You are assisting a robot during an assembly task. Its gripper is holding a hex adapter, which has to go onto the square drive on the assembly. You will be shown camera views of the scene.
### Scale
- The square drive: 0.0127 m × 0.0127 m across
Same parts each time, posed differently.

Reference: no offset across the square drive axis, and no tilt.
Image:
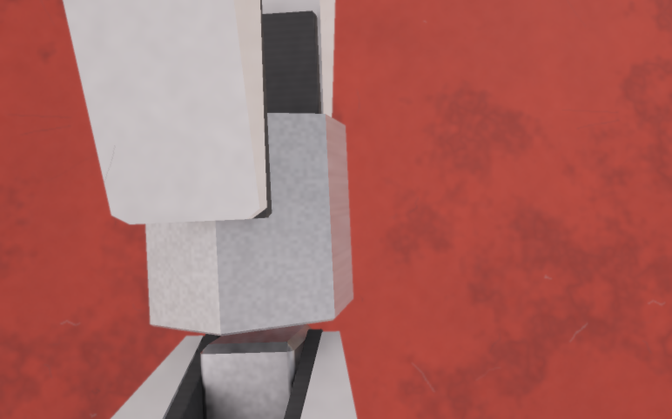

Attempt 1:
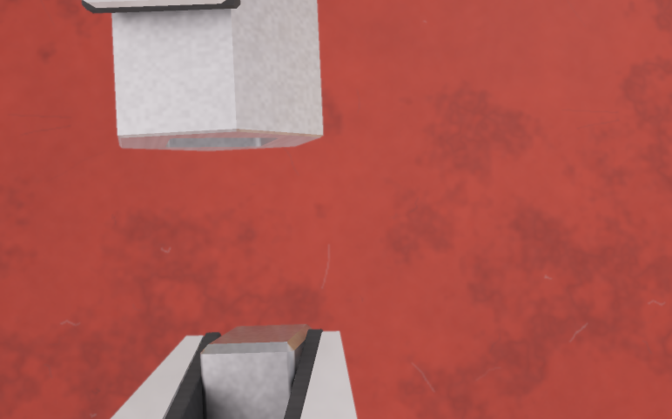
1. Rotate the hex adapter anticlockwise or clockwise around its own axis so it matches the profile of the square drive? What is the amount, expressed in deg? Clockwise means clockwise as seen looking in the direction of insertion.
clockwise, 29°

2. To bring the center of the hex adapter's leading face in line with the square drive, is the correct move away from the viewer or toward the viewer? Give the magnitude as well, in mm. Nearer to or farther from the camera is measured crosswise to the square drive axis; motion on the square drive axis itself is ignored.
away, 3.0 mm

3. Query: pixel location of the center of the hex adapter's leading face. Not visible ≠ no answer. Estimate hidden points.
(220, 142)

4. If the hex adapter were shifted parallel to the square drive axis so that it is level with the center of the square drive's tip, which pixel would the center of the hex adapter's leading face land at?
(229, 341)

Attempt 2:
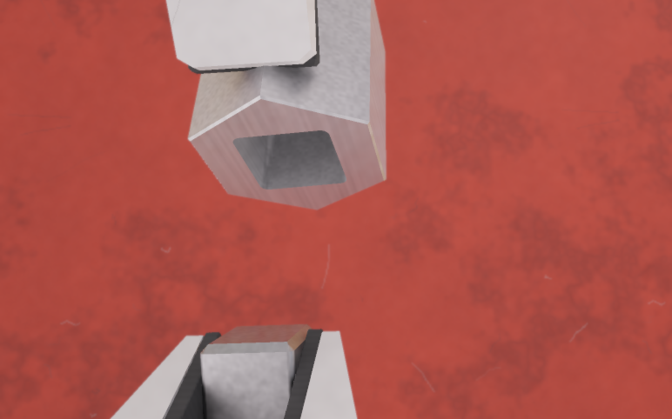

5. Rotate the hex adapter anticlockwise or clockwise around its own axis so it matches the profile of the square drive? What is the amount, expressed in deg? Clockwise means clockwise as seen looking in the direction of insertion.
anticlockwise, 1°

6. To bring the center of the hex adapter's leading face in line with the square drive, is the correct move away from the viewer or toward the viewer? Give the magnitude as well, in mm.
away, 1.3 mm

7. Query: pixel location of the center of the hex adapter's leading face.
(292, 162)

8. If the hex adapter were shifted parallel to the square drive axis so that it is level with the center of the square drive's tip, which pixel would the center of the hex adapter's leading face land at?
(300, 331)

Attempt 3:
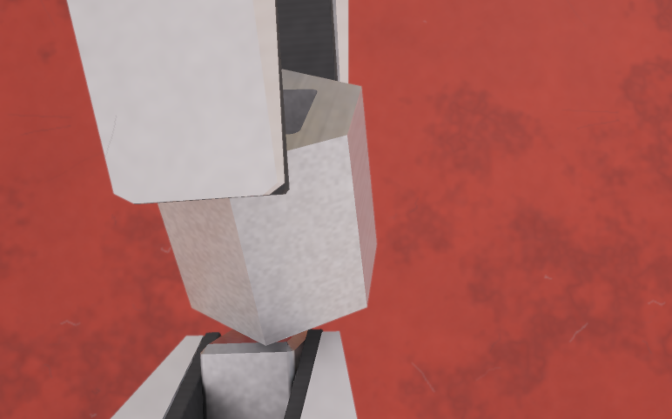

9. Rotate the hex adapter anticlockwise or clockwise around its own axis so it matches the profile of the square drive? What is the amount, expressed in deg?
0°

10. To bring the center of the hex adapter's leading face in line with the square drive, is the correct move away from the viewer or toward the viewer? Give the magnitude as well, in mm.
toward, 2.8 mm

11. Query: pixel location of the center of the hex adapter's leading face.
(289, 275)

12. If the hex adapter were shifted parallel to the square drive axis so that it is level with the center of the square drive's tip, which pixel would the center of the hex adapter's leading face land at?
(292, 326)

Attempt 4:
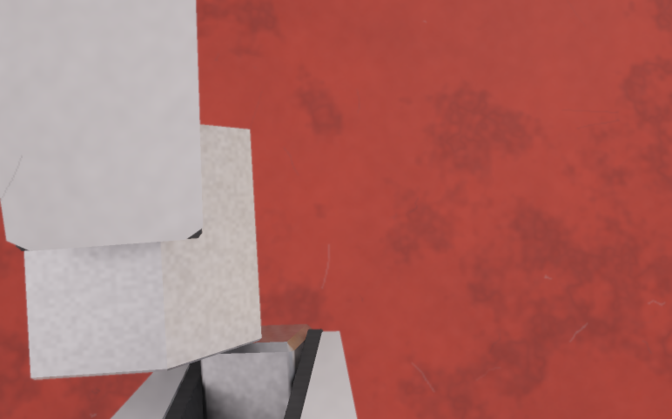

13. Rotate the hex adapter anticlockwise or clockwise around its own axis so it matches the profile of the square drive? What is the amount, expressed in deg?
clockwise, 35°

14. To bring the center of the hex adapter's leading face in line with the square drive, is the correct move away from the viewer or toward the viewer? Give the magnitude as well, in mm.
away, 5.5 mm

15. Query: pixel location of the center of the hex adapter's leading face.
(148, 347)

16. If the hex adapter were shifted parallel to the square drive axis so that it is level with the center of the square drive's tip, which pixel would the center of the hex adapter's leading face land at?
(148, 356)

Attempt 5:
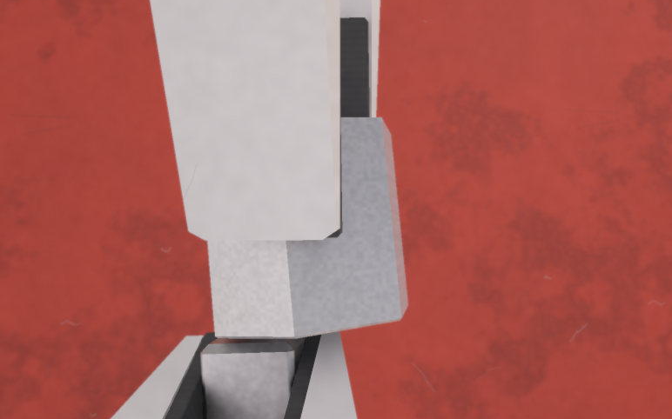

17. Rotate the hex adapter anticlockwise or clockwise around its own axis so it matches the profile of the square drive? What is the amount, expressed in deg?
clockwise, 1°

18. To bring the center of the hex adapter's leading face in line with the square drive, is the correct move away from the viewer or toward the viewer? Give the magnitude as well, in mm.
away, 2.0 mm

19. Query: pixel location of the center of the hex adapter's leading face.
(319, 321)

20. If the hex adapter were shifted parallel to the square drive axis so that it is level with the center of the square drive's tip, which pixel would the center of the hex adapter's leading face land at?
(319, 331)

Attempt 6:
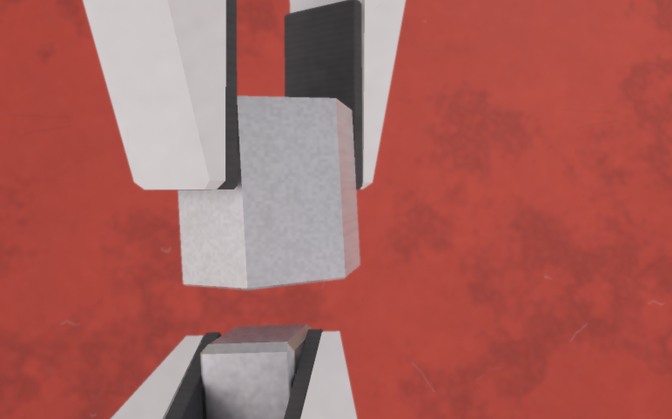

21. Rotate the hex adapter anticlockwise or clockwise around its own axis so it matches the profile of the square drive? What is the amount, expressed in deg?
0°

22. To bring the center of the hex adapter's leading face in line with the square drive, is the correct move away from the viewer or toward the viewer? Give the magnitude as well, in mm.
toward, 10.8 mm

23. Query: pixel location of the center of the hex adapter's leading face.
(277, 275)

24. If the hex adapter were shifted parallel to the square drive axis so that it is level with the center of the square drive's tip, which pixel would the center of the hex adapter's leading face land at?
(279, 317)

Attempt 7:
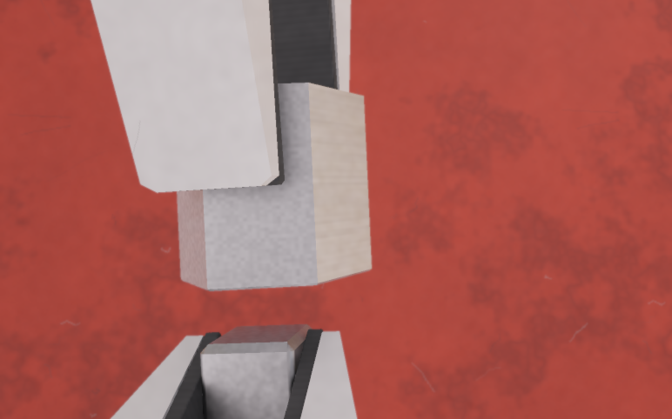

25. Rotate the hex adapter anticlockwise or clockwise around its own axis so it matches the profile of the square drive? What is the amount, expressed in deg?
anticlockwise, 22°

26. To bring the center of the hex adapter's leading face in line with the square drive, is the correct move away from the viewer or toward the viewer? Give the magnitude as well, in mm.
toward, 4.8 mm

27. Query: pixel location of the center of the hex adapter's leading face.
(277, 275)

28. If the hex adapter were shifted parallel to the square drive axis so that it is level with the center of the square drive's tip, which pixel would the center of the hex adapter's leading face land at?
(279, 324)
